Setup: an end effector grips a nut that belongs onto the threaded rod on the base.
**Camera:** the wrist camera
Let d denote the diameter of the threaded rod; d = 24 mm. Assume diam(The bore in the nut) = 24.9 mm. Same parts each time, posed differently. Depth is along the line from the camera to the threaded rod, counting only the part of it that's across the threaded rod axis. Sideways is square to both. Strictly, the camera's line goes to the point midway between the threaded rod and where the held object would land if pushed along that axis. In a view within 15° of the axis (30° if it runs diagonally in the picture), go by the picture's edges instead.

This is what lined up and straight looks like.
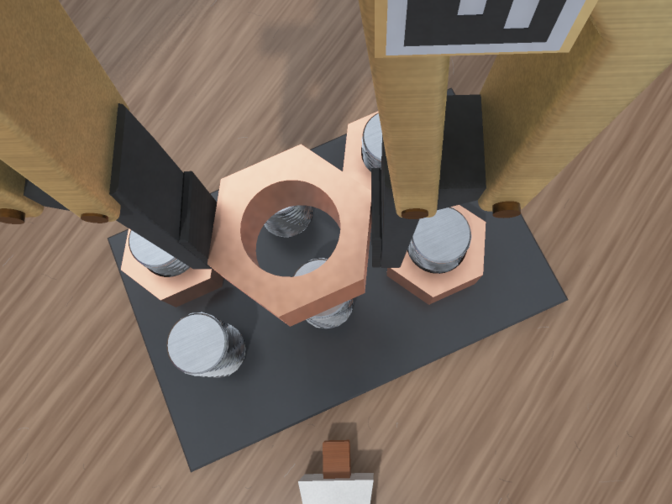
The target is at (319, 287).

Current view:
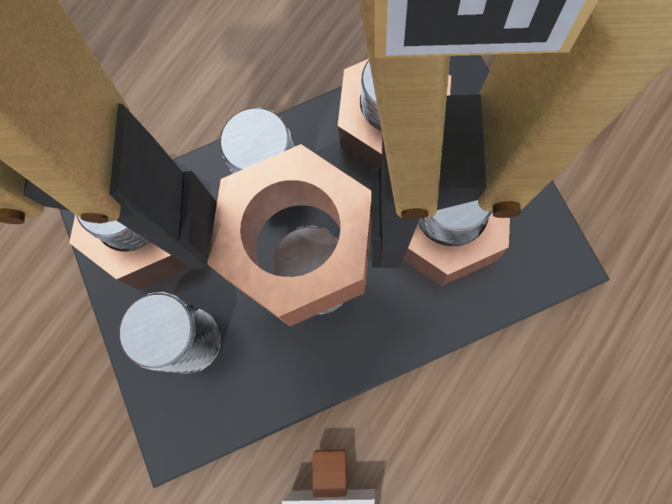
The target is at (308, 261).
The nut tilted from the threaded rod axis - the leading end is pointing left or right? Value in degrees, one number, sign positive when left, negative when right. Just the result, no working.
0
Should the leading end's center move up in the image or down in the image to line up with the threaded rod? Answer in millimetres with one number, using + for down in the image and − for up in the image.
0

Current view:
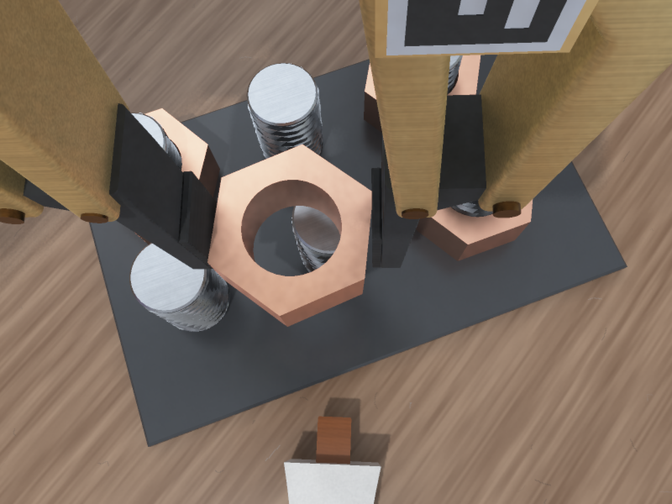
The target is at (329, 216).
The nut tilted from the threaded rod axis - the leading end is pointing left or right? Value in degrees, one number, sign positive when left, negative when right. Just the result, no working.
0
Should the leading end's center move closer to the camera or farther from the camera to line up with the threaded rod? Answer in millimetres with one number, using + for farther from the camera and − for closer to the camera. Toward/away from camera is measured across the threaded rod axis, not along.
11

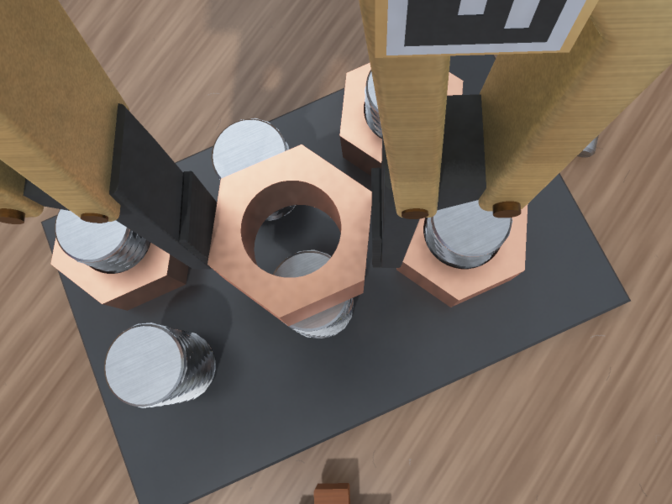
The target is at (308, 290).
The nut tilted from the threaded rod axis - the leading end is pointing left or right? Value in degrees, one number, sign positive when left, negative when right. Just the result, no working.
2
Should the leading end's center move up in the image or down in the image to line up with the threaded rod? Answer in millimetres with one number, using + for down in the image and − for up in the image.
11

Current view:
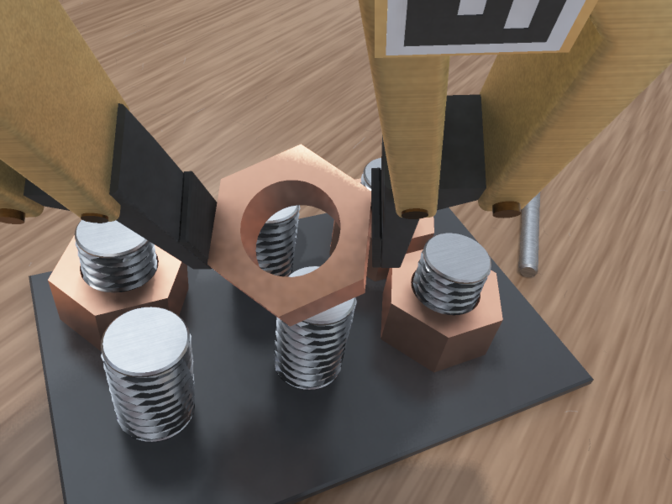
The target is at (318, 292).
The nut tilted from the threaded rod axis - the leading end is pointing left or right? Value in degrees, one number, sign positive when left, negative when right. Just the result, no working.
-8

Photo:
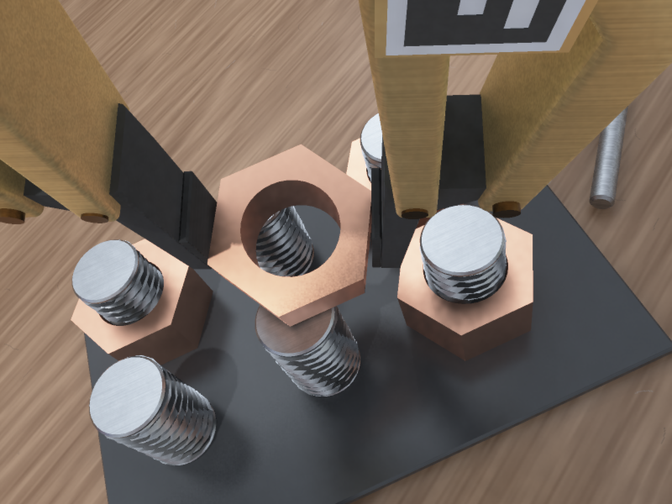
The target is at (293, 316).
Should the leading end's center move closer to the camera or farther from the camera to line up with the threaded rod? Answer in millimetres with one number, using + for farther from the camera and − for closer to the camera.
-13

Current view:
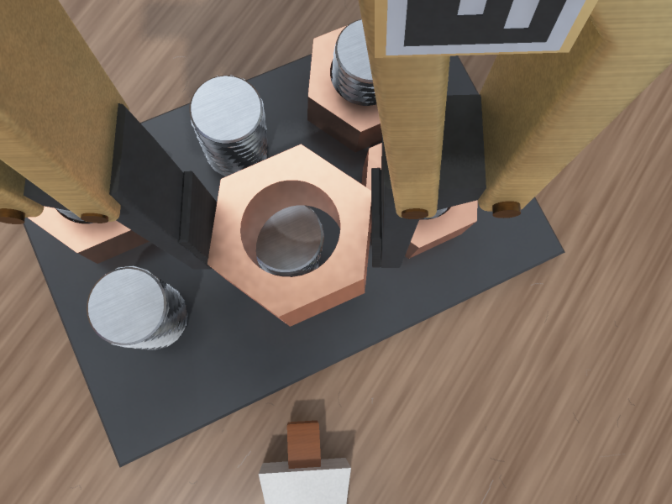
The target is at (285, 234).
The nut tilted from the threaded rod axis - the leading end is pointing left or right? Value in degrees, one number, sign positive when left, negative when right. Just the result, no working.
-7
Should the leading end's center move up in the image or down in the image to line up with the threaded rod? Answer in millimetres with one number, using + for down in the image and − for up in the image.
-7

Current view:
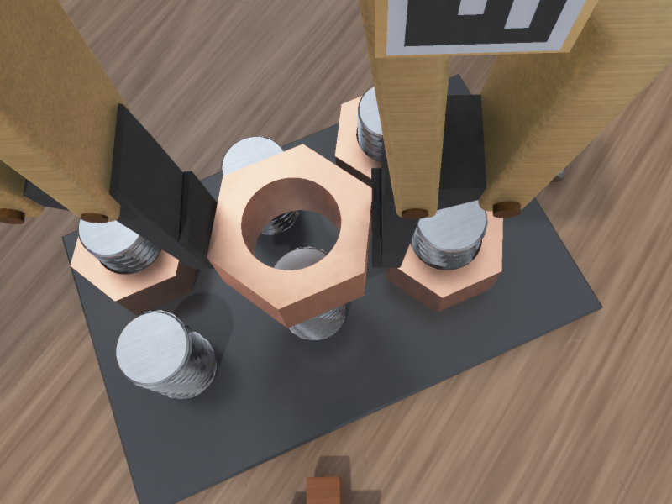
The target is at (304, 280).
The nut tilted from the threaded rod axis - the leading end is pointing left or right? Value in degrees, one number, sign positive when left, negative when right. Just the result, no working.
1
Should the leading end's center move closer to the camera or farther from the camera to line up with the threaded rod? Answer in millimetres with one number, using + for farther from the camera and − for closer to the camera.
-1
